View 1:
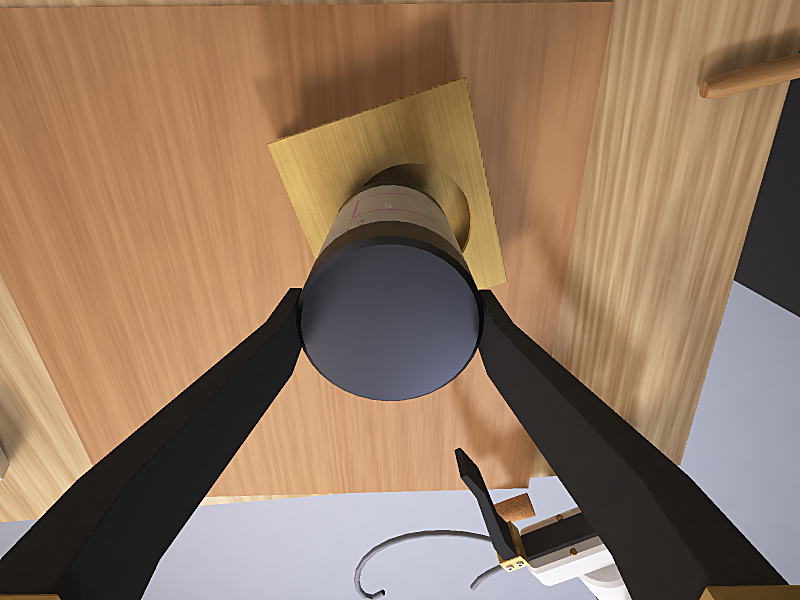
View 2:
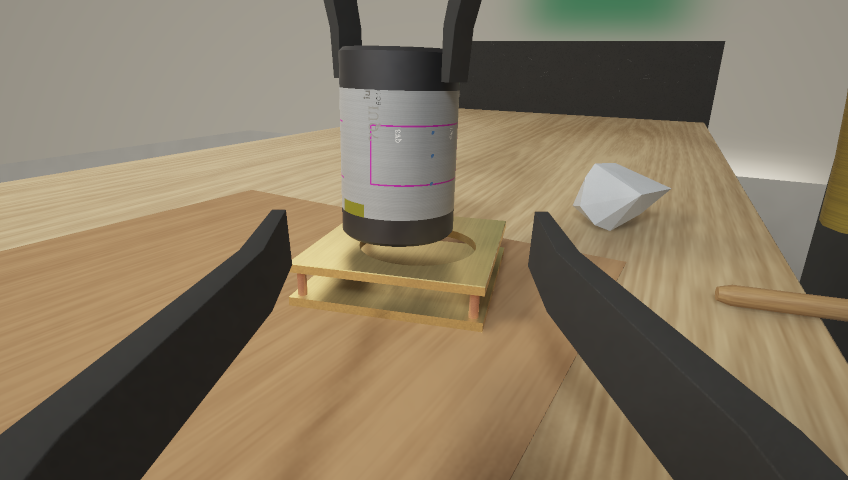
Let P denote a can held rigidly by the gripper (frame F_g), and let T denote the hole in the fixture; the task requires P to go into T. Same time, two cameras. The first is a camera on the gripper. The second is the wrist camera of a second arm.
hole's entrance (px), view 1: (410, 227)
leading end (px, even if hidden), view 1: (391, 239)
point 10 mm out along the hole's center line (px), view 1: (411, 232)
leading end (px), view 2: (398, 229)
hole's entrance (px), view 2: (417, 243)
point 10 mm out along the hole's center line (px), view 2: (418, 227)
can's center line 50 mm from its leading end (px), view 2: (399, 143)
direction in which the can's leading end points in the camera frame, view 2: [-0.03, 0.95, 0.31]
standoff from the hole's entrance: 8 mm
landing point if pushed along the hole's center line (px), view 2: (397, 242)
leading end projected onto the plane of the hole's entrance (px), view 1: (391, 235)
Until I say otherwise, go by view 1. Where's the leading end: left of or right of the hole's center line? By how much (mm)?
left, 11 mm
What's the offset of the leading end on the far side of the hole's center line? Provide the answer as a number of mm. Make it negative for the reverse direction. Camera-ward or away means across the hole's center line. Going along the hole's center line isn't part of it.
4
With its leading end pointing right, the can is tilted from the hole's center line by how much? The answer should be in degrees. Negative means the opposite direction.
0
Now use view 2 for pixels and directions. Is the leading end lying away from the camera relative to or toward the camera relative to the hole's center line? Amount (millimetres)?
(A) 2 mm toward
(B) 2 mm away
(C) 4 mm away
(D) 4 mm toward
B
